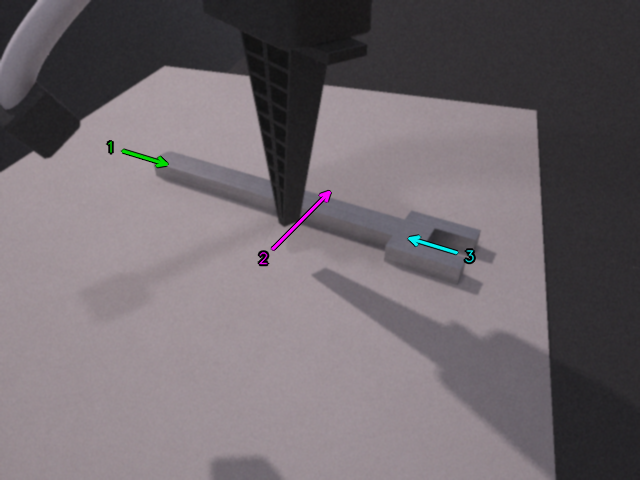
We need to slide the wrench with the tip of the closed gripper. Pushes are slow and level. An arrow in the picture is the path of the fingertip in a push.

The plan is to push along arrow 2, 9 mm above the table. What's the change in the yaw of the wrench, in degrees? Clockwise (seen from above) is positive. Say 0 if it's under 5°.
-15
